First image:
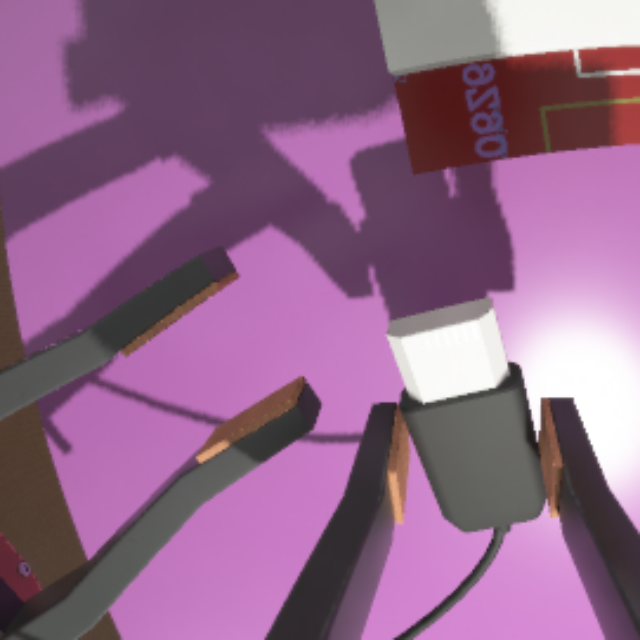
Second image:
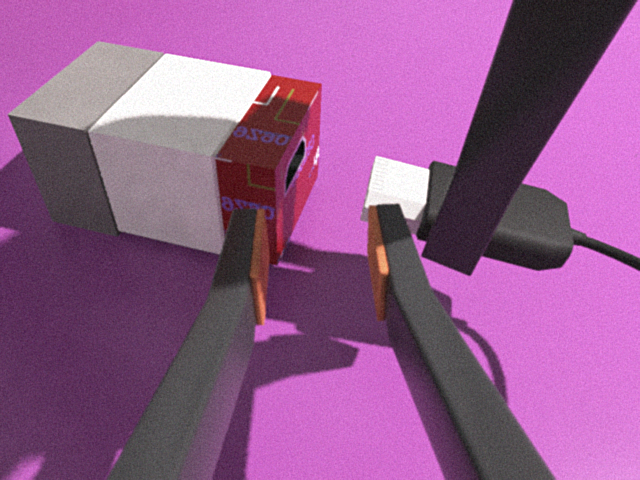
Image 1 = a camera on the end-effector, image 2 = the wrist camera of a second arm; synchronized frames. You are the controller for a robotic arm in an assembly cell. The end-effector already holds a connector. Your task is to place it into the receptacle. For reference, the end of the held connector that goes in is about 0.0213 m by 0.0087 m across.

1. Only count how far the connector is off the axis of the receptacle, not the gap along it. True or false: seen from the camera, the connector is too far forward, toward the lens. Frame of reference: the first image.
True

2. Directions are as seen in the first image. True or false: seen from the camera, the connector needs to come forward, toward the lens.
False

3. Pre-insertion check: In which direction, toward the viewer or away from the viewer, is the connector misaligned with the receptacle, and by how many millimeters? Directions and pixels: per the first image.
Toward the viewer, 14 mm

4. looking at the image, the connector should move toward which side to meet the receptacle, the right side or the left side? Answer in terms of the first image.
the right side

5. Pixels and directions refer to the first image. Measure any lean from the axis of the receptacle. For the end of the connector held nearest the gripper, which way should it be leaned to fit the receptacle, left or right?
left

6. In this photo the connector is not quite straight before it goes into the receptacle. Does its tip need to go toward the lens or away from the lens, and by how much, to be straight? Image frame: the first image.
Away from the lens, 7.1°

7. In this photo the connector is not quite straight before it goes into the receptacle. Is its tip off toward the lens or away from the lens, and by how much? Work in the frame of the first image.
Toward the lens, 7.1°
